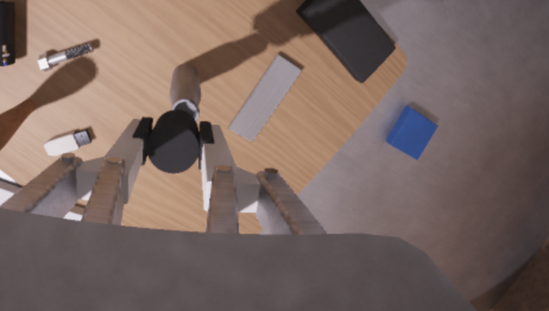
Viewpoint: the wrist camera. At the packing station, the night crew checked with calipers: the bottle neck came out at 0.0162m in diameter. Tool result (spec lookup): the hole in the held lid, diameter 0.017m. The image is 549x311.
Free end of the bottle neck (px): [185, 112]
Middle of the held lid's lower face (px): [176, 131]
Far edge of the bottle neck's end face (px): [184, 126]
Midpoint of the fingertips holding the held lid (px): [175, 132]
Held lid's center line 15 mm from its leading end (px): [174, 139]
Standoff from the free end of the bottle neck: 26 mm
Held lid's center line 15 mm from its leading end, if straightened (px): [175, 143]
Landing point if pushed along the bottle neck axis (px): [177, 113]

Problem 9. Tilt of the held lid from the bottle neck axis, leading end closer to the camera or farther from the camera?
Farther

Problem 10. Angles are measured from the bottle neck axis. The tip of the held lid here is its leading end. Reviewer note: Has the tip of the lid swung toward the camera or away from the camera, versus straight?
The tip has swung 7.0° away from the camera.

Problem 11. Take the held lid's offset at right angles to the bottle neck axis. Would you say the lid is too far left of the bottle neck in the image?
Yes

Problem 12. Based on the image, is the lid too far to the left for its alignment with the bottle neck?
Yes

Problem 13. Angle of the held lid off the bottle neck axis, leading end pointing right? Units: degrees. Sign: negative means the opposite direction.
1.8
